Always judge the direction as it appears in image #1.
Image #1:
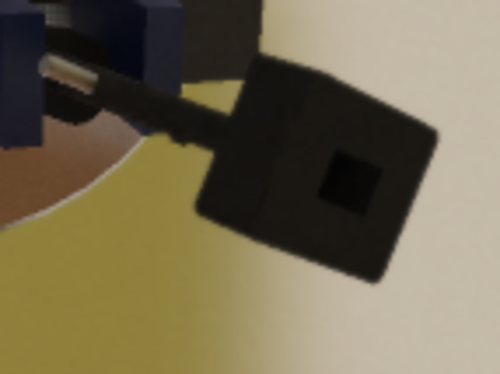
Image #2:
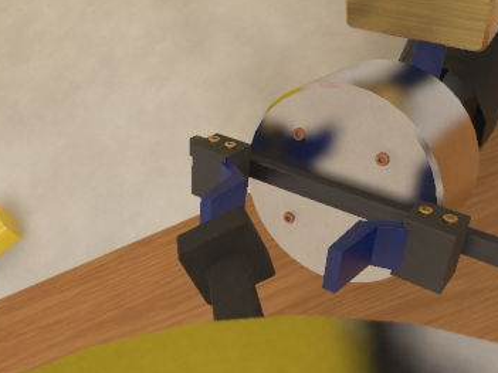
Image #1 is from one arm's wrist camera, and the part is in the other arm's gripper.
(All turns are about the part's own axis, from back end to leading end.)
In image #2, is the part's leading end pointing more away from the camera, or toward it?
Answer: away

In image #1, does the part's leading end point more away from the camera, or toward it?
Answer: toward

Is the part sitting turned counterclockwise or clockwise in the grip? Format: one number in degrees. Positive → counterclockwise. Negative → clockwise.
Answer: -26
